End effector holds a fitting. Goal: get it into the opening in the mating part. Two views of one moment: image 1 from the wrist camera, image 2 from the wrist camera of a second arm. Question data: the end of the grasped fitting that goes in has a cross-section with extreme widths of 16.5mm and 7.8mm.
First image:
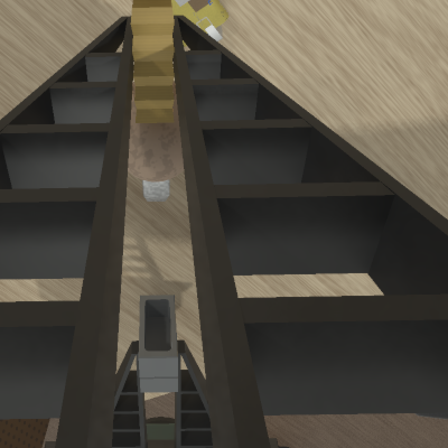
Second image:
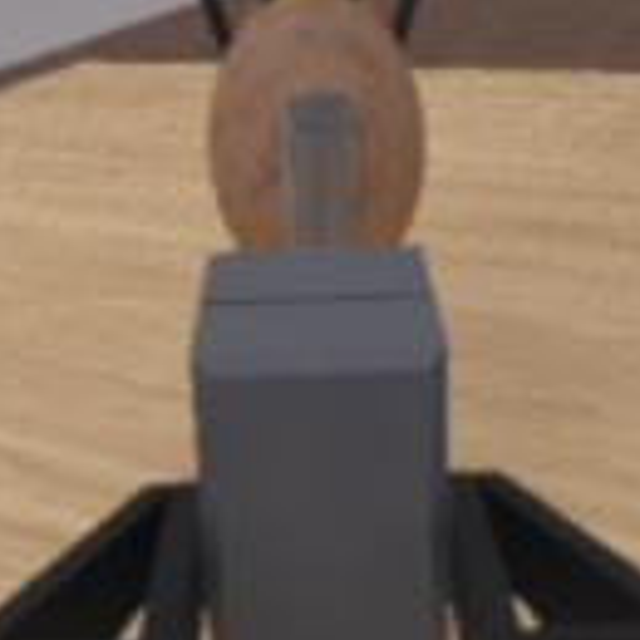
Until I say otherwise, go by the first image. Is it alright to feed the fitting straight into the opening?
Yes. It's lined up and straight, so slide it straight in.
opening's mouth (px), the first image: (157, 323)
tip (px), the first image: (156, 186)
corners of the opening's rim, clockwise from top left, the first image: (144, 299), (169, 299), (172, 350), (144, 351)
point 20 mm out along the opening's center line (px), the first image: (156, 289)
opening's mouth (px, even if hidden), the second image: (320, 408)
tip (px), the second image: (319, 191)
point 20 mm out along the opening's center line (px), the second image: (317, 327)
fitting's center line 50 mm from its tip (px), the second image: (314, 107)
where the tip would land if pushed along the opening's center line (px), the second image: (330, 403)
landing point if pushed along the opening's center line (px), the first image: (159, 324)
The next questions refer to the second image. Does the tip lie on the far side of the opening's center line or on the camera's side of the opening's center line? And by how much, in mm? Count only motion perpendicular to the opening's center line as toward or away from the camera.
camera's side, 0.4 mm
